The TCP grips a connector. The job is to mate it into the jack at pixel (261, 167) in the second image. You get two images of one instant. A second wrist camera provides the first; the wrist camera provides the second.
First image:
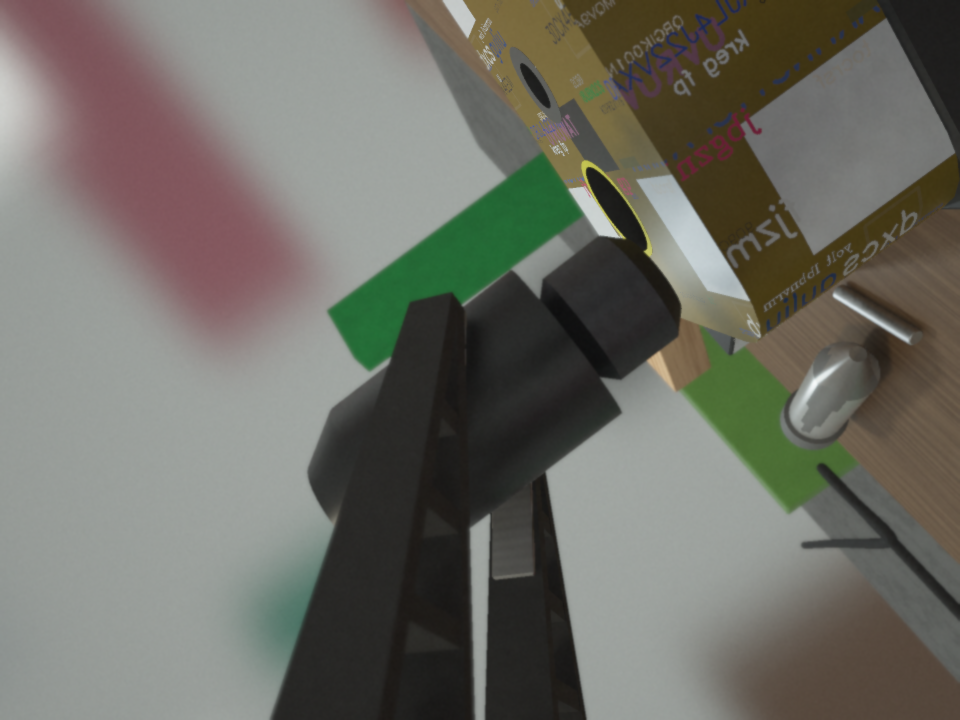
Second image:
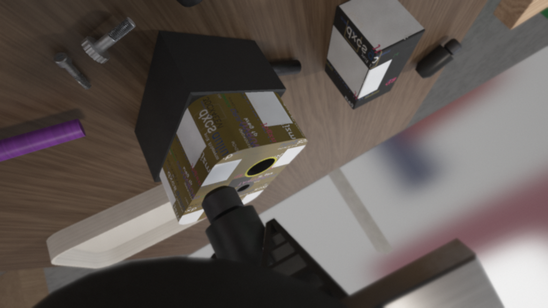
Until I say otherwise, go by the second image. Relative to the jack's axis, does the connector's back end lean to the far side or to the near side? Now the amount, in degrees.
near side, 1 degree

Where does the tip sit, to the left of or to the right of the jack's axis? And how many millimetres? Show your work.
Tip at [216, 192], jack at [261, 167]
Gap along the axis ≈ 8.6 mm
Pushed straight in, it lands at [208, 176]
Its miss has a component of 50.6 px left
Scale that way ≈ 2.0 px/mm
Offset = 50.6 / 2.0 = 25.3 mm
Final answer: left, 25.3 mm

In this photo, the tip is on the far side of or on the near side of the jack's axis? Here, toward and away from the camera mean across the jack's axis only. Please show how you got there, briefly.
The second image: tip at [216, 192], jack at [261, 167]
The first image: tip at [652, 274], jack at [616, 209]
Let g be the gap along the axis, d the offset away from the second image's camera, and s the offset to the right in the second image
s ≈ -25.3 mm
In the second image it looks 0.3 mm out along the axis: 0.95 g + 0.32 d + 0.03 s = 0.3
In the first image it looks 9.6 mm across the axis (down is positive): -0.9 d + 0.43 s = 9.6
Solving: g = 8.8 mm, d = -22.8 mm
Final answer: near side

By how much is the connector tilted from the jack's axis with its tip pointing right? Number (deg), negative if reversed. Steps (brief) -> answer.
Tip at [216, 192]
30 mm back along its center line: [247, 252]
If it were straight, that would be at [245, 254]
The difference has a component of 2.2 px right
At about 2.45 px/mm, that's 2.2 / 2.45 = 0.9 mm
Its back end leans asin(0.9 / 30) = 2° that way, so its tip points left
Final answer: -2
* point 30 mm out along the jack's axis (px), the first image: [473, 313]
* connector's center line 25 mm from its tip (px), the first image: [498, 392]
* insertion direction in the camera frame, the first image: [0.81, -0.59, -0.02]
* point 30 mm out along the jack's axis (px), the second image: [287, 215]
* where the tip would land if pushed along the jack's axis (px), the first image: [707, 235]
